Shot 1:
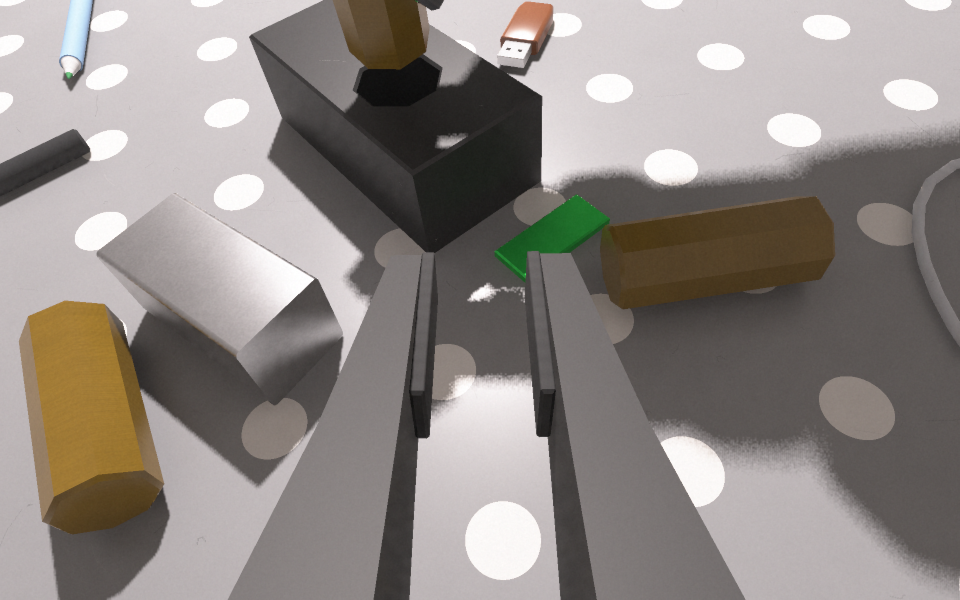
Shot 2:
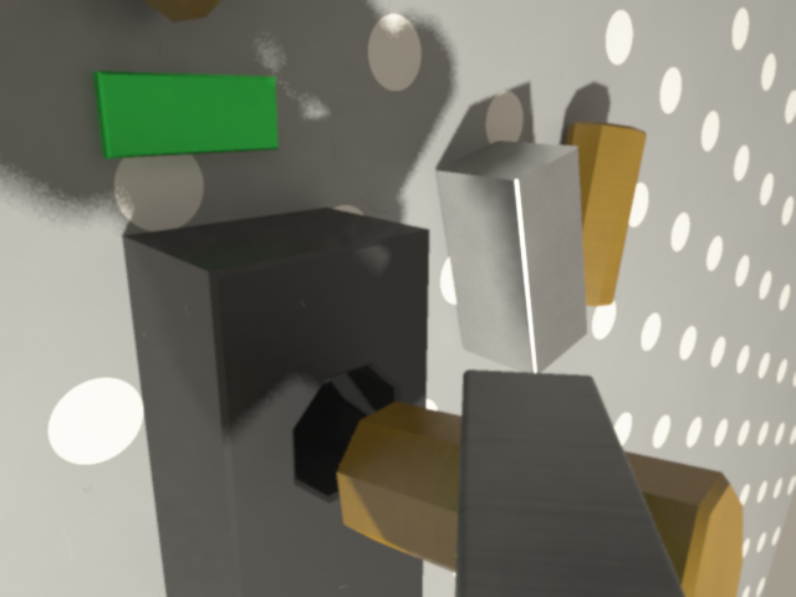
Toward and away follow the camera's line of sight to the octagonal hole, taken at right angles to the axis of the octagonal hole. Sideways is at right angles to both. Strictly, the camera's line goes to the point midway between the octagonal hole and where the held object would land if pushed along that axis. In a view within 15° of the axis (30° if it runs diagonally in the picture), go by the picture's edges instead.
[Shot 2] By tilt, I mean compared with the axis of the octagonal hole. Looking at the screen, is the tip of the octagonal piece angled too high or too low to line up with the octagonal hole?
Too low

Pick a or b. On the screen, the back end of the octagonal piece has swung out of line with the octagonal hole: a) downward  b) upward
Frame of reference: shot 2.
b

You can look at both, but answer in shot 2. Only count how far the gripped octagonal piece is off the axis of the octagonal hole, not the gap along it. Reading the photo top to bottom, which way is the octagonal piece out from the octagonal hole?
Toward the bottom

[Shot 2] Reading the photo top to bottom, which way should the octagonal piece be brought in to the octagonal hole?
Toward the top
